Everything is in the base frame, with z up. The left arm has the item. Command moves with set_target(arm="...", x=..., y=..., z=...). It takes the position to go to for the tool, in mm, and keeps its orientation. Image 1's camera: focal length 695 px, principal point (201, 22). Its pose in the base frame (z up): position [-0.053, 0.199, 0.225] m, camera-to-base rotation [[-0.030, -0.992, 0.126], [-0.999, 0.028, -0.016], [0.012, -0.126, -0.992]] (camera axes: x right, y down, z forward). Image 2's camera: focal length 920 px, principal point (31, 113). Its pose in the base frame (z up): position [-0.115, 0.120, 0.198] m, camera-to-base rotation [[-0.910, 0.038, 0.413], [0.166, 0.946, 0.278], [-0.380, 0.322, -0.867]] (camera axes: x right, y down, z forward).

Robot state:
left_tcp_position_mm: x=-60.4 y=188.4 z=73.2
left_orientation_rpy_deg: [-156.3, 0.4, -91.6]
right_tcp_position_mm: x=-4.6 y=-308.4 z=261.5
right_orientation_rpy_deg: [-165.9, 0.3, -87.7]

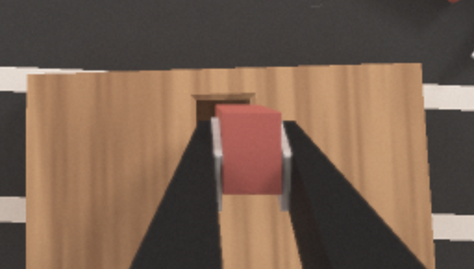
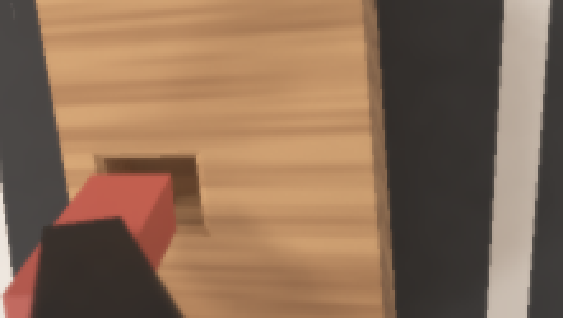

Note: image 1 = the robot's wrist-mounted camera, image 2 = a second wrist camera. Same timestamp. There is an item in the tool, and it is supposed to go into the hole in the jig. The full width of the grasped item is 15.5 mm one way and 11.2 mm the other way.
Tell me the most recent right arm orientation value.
[-165.9, 0.3, -87.7]

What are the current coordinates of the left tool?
x=-60.4 y=188.4 z=73.2
